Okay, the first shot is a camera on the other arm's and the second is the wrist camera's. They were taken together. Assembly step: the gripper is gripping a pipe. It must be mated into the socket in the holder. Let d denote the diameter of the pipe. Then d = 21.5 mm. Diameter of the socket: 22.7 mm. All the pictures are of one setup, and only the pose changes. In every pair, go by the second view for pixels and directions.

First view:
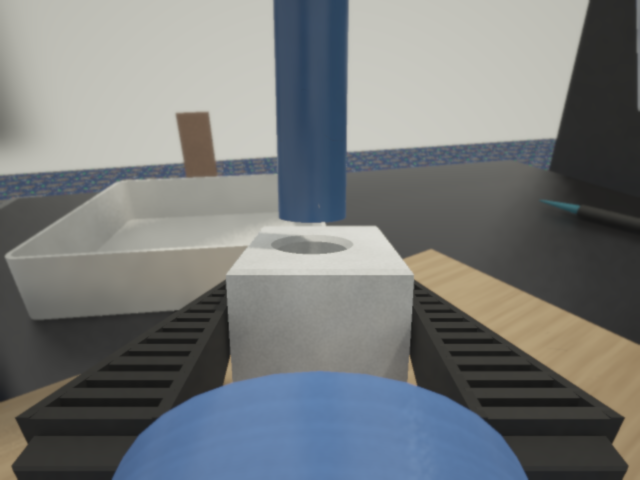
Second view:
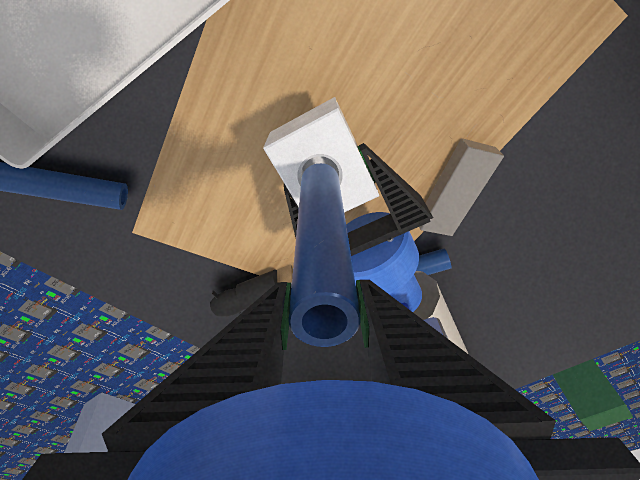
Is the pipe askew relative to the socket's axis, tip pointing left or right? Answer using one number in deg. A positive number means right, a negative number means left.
0
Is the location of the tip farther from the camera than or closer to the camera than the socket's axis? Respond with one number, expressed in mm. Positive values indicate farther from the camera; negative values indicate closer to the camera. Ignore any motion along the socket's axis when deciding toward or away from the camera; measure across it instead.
0
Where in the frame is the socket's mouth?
(320, 176)

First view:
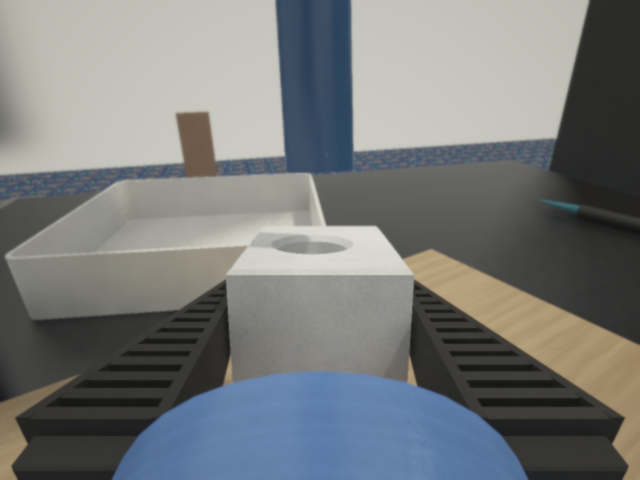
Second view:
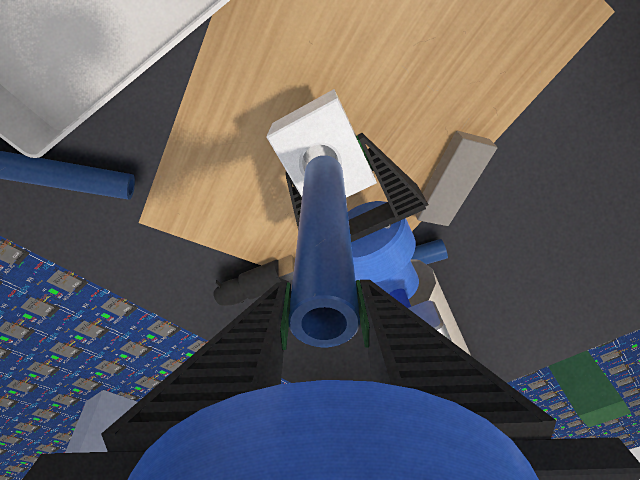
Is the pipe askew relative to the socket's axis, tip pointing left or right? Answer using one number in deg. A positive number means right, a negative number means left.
1
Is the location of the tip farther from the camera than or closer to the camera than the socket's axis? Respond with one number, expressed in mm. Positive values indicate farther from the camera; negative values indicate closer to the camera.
-2
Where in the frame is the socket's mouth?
(320, 163)
